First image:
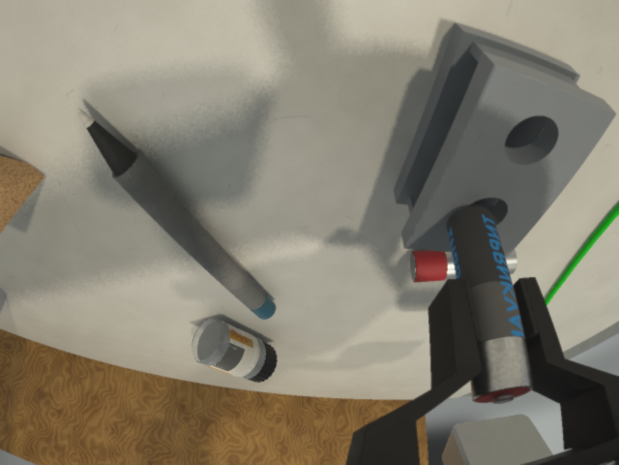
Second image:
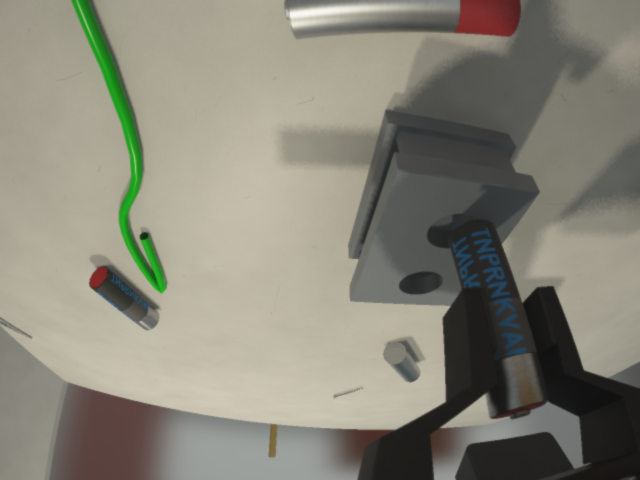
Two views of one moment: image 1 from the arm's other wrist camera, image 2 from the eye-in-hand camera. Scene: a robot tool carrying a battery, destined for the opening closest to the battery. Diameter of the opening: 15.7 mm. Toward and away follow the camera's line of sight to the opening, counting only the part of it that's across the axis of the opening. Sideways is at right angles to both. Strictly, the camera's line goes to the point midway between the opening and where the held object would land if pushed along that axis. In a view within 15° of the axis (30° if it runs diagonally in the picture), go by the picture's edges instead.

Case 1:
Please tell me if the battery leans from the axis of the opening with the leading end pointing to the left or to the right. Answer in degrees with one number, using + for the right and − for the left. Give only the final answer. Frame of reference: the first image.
2.2
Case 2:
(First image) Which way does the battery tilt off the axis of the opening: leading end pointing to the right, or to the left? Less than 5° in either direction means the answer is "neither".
neither
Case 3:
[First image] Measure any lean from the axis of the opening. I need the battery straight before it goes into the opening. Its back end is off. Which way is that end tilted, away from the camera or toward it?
Toward the camera.
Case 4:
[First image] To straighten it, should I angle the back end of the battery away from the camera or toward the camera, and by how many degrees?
Away from the camera, 2.4 degrees
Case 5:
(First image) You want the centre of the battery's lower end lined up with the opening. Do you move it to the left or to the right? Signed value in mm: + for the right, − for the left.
5
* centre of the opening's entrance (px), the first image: (483, 215)
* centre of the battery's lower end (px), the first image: (469, 221)
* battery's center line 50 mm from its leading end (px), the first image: (502, 396)
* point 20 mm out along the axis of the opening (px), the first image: (503, 273)
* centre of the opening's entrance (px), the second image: (453, 231)
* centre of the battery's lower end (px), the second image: (471, 234)
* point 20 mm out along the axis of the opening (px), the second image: (468, 293)
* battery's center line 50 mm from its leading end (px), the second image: (519, 411)
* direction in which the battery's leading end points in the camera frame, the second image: [-0.03, -0.80, 0.60]
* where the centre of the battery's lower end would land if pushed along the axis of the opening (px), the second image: (470, 230)
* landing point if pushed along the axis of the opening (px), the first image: (467, 217)
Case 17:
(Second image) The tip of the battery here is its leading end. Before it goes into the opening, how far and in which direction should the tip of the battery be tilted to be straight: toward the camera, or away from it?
2.1° away from the camera
